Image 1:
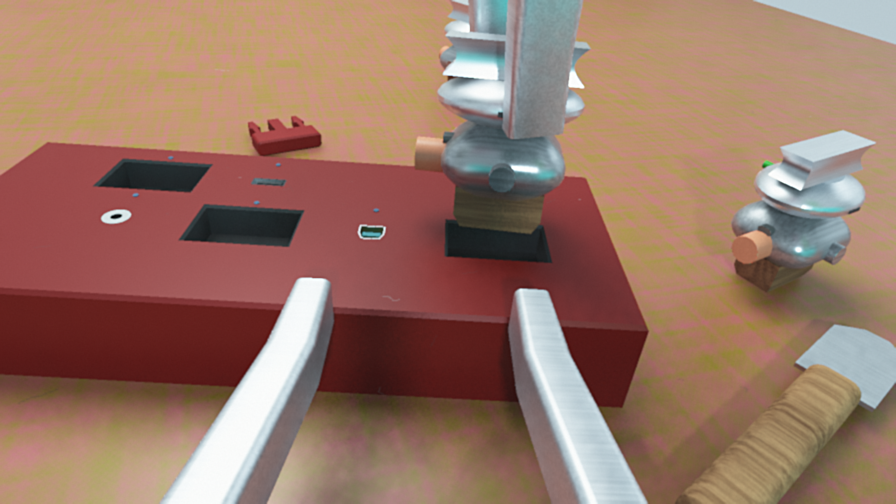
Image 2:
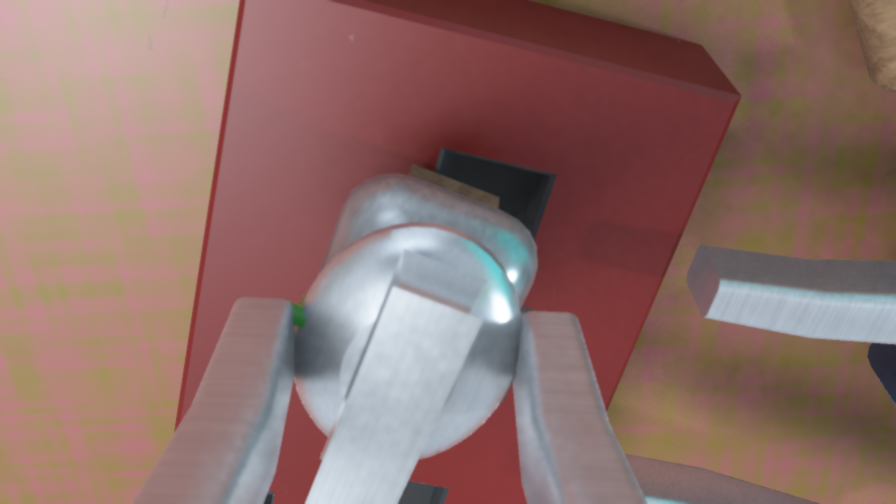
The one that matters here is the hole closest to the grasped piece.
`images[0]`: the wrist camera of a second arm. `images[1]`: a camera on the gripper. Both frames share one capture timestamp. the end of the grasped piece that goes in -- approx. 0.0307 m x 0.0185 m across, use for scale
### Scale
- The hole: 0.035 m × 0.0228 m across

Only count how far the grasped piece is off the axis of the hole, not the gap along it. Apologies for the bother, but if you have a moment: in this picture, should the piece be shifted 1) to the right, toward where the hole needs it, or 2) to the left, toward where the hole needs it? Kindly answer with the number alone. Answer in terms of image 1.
1
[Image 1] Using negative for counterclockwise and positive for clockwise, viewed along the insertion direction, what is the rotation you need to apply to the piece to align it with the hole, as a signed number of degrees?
-6.0°
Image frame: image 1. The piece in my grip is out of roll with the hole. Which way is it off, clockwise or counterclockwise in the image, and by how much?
Clockwise, by 6.0°.
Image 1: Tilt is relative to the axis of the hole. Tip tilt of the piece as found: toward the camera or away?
As found, the tip is tilted 6.1° toward the camera.
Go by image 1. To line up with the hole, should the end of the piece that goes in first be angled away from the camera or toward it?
away
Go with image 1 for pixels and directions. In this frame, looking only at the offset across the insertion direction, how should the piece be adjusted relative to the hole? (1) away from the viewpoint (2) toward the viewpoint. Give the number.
2
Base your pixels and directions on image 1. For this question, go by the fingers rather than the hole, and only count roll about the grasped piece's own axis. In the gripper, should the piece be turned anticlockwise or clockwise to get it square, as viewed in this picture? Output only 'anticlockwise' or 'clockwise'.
anticlockwise
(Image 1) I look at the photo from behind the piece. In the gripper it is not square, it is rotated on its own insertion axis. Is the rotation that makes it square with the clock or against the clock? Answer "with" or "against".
against
